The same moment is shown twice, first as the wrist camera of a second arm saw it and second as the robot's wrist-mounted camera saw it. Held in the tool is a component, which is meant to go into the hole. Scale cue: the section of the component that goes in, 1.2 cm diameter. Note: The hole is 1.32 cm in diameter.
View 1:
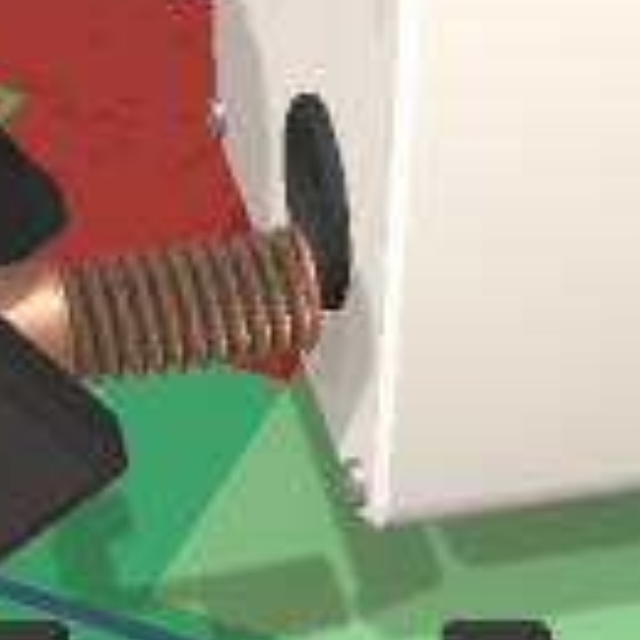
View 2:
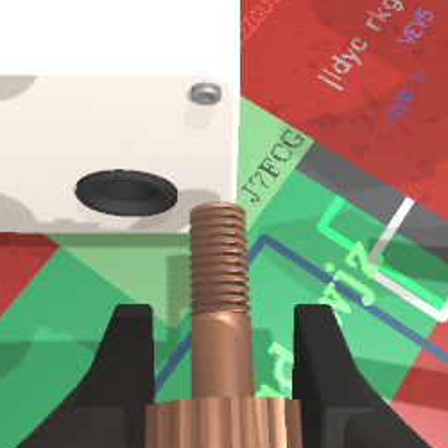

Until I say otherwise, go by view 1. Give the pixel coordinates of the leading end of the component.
(305, 287)
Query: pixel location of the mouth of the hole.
(306, 203)
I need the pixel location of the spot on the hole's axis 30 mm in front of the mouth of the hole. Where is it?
(6, 239)
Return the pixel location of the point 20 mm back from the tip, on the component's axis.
(85, 320)
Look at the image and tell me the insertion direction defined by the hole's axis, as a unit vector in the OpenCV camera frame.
[0.98, -0.12, 0.16]
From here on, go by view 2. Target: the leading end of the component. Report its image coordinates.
(217, 212)
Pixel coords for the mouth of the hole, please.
(126, 199)
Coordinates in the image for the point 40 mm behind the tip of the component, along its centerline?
(223, 417)
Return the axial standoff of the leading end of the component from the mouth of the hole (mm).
5 mm
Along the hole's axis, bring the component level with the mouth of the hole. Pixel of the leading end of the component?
(217, 190)
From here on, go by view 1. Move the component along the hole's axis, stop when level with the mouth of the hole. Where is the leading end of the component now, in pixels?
(357, 280)
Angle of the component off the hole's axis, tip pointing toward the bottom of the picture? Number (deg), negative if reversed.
-1
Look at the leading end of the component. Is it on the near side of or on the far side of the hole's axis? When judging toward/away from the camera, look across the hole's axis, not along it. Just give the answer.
Near side
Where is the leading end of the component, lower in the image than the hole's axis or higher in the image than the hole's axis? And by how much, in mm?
Lower, 8 mm
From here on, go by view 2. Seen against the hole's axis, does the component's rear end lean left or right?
Right
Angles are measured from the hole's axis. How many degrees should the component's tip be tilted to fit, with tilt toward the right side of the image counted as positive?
2°
